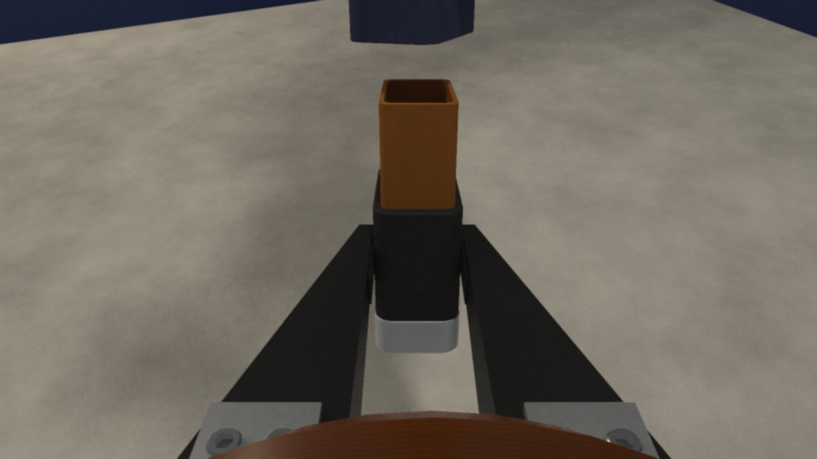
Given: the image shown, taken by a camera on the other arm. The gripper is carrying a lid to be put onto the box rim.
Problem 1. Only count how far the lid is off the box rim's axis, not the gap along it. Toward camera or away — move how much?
8 mm toward the camera.
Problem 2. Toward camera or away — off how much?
8 mm away from the camera.
